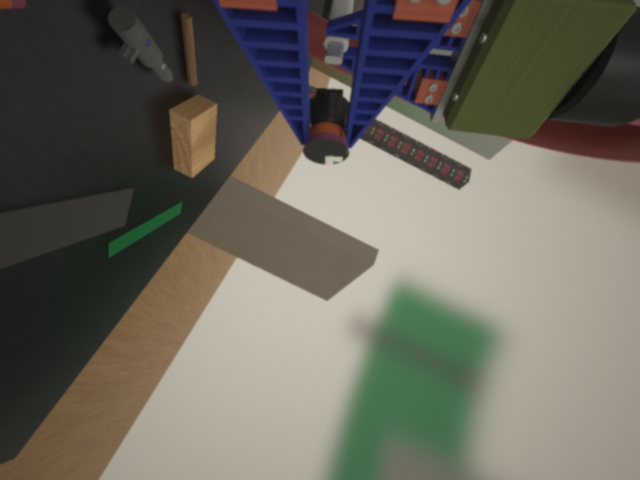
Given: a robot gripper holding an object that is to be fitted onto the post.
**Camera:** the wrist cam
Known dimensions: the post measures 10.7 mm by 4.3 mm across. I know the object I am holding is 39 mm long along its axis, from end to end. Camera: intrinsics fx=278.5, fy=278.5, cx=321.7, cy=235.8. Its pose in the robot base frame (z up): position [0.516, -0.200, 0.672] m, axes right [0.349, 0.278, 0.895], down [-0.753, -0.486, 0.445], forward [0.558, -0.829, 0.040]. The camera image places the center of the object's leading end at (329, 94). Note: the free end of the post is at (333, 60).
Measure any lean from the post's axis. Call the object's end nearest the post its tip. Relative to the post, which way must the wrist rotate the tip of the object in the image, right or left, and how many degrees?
Right, 4.2 degrees

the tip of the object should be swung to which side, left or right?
right
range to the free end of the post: 19.8 cm

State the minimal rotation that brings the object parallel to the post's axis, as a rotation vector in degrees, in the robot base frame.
[-3, -6, -11]
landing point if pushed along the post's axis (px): (334, 67)
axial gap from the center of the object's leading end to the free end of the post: 29 mm

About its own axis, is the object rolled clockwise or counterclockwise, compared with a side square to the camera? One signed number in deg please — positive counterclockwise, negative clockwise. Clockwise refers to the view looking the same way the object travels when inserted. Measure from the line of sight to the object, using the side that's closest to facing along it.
1.3

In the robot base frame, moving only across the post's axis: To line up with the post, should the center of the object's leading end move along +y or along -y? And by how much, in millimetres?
4 mm +y
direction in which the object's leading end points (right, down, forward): [0.06, -0.94, 0.34]

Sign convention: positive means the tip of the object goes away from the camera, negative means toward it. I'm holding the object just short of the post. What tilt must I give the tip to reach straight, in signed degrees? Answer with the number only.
11.8

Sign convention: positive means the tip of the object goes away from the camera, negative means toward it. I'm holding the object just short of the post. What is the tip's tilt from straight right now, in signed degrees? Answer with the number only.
-11.8
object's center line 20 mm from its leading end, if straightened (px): (326, 116)

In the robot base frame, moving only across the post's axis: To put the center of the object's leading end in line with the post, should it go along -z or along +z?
-z

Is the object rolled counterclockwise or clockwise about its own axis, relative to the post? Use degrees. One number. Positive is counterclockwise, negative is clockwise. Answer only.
1.3

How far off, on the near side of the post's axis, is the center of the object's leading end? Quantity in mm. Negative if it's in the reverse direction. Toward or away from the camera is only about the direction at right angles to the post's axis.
-4

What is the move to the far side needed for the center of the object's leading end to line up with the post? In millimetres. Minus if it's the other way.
-4
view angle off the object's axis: 43.1°

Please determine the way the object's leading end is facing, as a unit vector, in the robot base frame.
[0.92, 0.19, -0.35]

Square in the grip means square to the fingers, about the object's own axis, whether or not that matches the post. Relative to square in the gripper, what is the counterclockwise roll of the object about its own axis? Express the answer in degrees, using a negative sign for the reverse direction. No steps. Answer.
1.3
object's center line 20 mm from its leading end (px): (327, 123)
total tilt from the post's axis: 12.5°
